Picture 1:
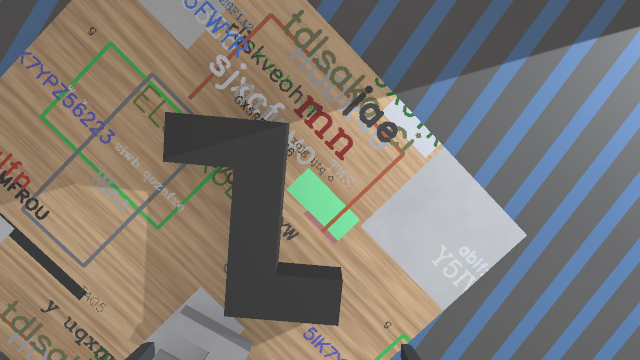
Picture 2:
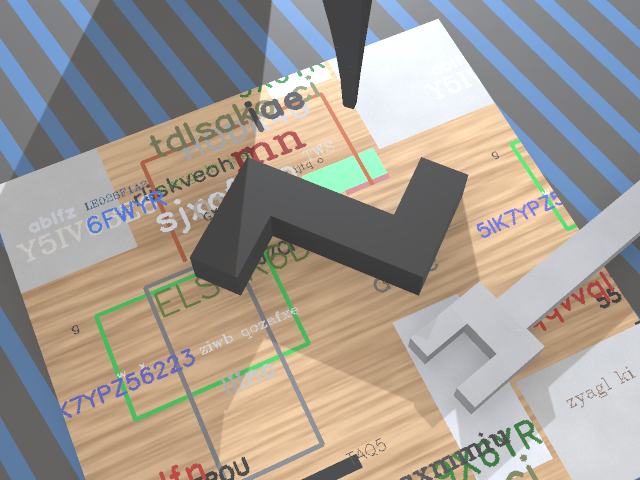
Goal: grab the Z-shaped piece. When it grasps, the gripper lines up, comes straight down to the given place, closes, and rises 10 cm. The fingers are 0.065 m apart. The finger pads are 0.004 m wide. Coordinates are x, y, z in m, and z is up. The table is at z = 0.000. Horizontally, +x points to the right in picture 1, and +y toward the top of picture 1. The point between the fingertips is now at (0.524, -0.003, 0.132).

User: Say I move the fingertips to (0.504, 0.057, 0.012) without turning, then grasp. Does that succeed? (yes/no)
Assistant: no

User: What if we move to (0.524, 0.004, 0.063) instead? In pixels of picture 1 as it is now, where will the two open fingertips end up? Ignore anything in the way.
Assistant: (215, 248) and (370, 250)

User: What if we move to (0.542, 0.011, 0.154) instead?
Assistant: (200, 337) and (506, 340)

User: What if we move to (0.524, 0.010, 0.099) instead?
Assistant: (190, 260) and (383, 262)

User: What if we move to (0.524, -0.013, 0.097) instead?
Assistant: (194, 324) and (381, 326)

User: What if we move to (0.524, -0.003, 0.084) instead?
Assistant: (202, 283) and (376, 284)

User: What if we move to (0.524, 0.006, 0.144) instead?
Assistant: (135, 338) and (410, 340)
